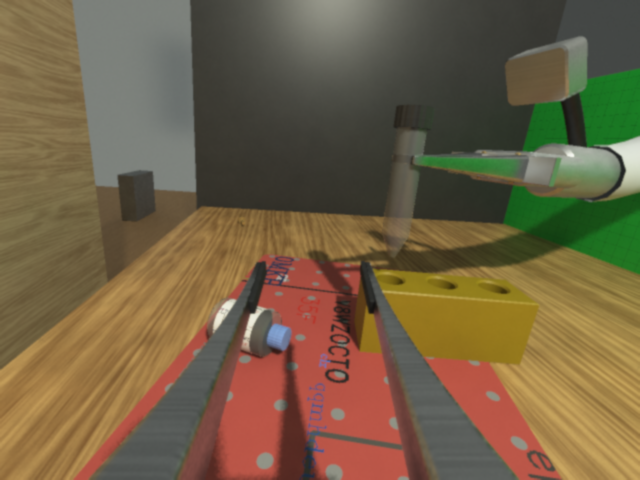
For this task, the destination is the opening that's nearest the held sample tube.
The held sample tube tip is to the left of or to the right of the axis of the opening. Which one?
left

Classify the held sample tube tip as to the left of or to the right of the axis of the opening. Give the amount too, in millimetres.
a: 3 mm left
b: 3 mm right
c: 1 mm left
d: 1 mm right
c

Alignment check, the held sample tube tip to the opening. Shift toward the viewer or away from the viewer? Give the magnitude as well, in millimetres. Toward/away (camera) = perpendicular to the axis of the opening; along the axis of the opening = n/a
Unclear from this view: somewhere between 6 mm toward and 4 mm away. A closer look or another angle would help.

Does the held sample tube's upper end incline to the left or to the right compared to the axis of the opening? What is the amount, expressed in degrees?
0 degrees

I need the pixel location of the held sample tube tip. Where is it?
[391, 256]

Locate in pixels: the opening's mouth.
[389, 278]

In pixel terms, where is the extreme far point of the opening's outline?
[390, 273]

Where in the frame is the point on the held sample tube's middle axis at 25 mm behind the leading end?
[396, 227]

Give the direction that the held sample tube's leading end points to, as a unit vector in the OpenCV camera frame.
[-0.08, 0.96, 0.28]

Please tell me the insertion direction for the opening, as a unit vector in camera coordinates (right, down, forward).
[-0.09, 0.95, 0.29]

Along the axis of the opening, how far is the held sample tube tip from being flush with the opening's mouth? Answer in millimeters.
20 mm

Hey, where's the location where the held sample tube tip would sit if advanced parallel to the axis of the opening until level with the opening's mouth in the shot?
[388, 278]

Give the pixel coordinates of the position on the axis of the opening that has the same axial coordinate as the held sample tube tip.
[393, 256]

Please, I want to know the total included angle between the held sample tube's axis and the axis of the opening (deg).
1
